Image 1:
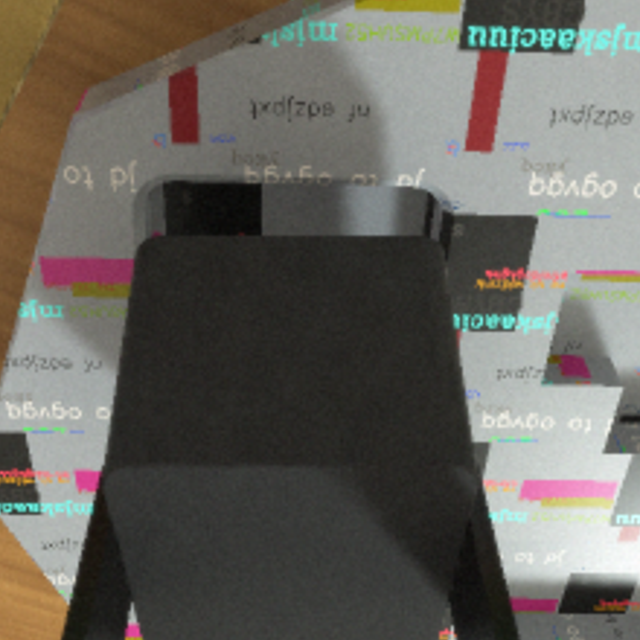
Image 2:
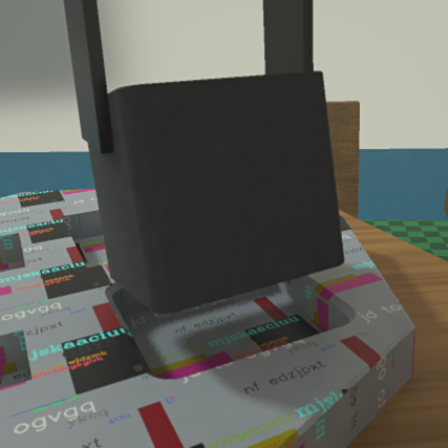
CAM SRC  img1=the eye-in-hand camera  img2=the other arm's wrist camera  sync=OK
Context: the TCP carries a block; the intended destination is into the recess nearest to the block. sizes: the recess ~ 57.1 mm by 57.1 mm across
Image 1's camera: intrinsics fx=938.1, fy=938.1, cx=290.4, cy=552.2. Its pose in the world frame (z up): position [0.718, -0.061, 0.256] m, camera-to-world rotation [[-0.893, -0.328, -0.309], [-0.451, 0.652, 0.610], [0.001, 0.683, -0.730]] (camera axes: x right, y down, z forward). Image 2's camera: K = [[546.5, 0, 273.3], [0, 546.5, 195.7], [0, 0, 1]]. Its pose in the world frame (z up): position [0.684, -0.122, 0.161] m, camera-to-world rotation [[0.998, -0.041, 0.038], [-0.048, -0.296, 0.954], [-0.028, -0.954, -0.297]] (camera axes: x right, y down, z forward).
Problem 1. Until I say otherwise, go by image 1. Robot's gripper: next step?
Tilt the block's tail end 12 degrees toward the viewer, pivoting on its leading end. Shift the block 1 mm toward the viewer. Then push it straight in.
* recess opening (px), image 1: (290,325)
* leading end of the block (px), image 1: (290,353)
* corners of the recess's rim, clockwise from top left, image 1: (140,183), (447,192), (412,440), (160,435)
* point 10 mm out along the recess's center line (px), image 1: (290,351)
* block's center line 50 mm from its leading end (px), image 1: (290,559)
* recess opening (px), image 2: (223,300)
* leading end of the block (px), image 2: (221,269)
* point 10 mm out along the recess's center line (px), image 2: (221,269)
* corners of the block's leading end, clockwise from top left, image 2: (107,275), (260,239), (352,262), (157,317)
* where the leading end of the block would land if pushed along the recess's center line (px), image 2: (222,299)
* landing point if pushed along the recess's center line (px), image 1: (290,328)
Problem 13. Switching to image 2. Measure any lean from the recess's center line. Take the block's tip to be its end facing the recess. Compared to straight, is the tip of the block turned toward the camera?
Yes
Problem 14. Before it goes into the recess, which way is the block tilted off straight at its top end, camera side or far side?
Far side
